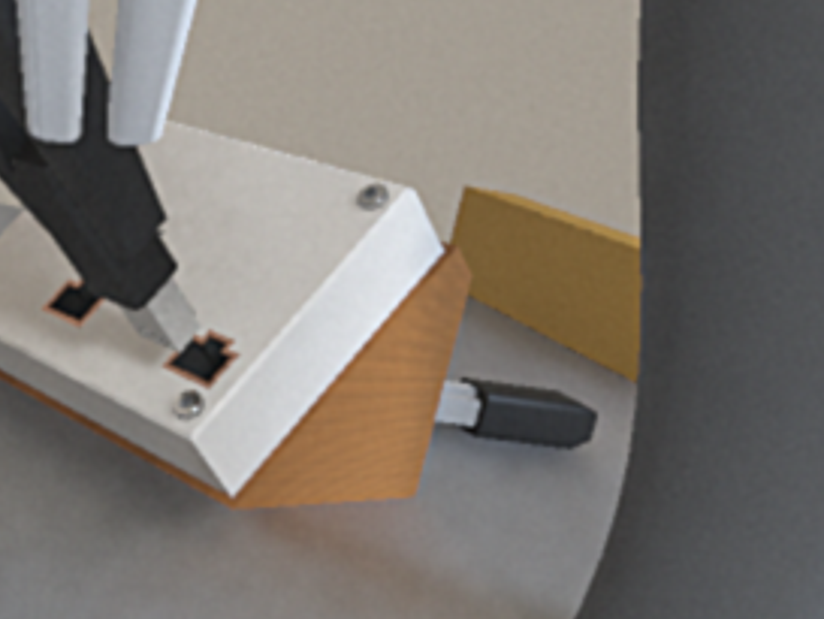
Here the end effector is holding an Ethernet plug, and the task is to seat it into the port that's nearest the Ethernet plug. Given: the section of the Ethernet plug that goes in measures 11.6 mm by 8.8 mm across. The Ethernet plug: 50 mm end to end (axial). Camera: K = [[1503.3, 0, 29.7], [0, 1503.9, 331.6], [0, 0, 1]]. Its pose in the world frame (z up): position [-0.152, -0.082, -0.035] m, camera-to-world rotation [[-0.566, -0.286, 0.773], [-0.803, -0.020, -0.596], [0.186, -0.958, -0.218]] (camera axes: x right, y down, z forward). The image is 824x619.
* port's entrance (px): [200, 360]
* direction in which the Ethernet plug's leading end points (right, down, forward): [0.49, 0.64, 0.59]
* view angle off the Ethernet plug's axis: 50.4°
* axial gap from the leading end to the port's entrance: 11 mm
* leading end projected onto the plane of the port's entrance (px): [194, 367]
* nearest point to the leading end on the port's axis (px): [176, 325]
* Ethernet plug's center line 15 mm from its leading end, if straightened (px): [135, 280]
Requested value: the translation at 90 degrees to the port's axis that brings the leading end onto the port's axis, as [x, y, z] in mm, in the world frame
[0.0, -1.2, 1.3]
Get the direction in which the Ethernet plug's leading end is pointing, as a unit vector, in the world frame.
[0.00, -0.76, -0.65]
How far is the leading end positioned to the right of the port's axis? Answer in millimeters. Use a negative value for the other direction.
-2
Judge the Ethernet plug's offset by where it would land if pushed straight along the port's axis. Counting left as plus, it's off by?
2 mm
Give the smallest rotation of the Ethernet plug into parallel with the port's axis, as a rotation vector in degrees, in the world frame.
[0, 0, 0]
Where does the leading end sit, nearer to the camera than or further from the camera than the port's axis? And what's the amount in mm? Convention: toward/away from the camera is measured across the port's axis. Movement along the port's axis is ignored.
1 mm nearer
